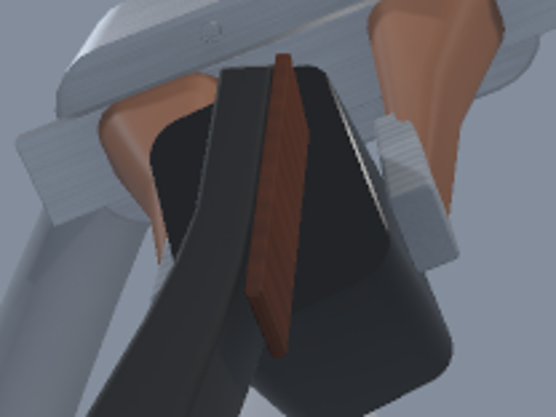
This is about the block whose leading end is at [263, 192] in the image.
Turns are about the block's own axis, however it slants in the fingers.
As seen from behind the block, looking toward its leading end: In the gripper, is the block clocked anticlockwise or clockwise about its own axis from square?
Clockwise
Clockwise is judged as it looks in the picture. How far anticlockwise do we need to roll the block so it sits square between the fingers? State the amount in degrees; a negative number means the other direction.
-4
